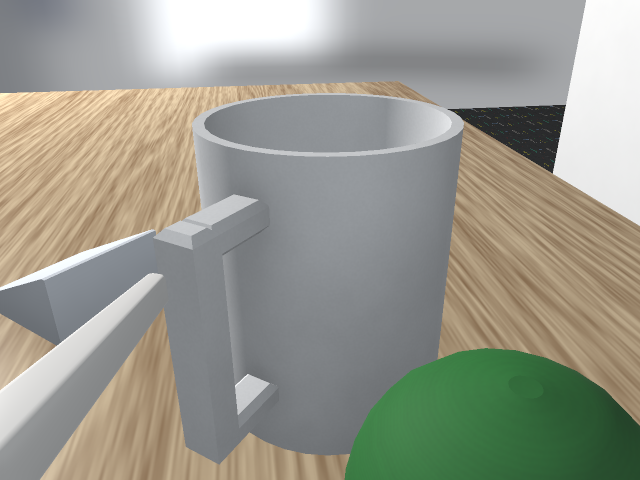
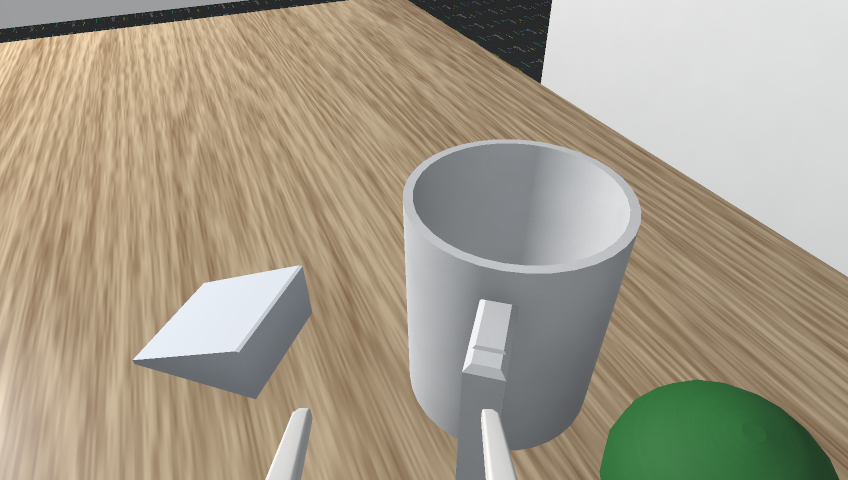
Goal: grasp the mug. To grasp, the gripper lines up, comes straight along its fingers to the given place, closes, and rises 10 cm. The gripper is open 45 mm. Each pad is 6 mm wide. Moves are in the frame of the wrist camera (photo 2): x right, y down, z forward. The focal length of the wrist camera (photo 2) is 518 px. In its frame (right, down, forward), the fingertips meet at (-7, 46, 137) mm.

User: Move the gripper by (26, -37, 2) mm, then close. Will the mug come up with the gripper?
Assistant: No

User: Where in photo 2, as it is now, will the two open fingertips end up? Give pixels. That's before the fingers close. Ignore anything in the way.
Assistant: (408, 272) and (576, 272)

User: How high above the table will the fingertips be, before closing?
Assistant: 106 mm

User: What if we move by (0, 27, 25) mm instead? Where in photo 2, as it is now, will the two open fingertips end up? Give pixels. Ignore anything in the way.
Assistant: (328, 473) and (472, 474)

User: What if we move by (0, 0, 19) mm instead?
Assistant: (324, 392) and (474, 393)

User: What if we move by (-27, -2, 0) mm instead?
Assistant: (209, 407) and (378, 408)

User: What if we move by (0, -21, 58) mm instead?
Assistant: (344, 307) and (464, 308)

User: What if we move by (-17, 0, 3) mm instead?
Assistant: (250, 409) and (416, 410)

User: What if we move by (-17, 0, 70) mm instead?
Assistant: (305, 355) and (418, 355)

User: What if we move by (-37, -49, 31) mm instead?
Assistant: (216, 229) and (355, 229)
